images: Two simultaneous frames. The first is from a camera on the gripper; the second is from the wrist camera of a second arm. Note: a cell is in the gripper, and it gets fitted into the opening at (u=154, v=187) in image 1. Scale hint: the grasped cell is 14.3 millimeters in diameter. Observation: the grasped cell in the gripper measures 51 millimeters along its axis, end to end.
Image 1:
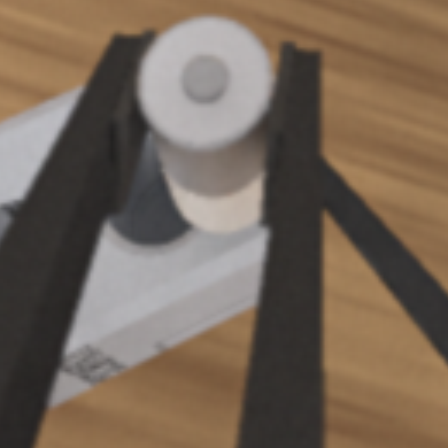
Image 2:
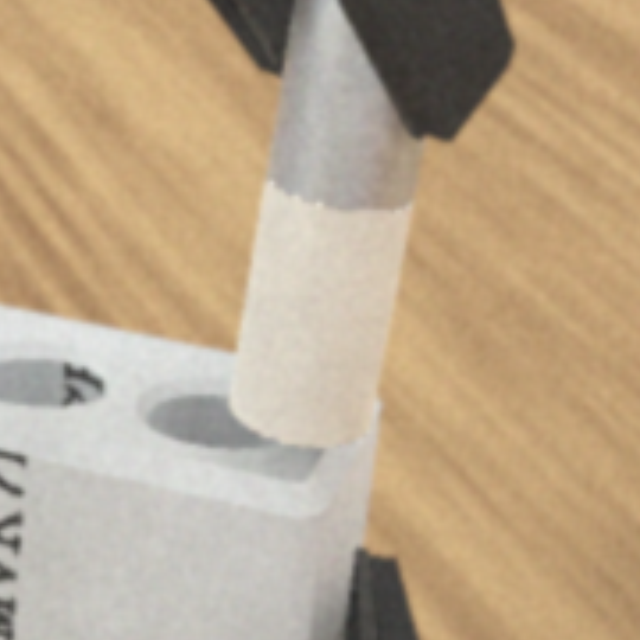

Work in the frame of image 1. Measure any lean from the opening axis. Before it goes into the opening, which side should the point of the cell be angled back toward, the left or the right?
It should be angled back toward the right.
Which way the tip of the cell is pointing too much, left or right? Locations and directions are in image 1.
It points too much to the left.
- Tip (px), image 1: (224, 177)
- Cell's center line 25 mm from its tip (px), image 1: (216, 135)
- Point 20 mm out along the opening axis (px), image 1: (129, 155)
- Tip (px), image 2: (299, 414)
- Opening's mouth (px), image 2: (218, 411)
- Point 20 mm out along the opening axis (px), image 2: (238, 228)
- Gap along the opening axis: 3.2 mm
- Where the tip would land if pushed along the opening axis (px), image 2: (295, 443)
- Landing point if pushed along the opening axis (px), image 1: (227, 182)
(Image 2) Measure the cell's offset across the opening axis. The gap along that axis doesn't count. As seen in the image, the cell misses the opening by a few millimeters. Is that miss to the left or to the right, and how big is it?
To the right, 8.2 mm
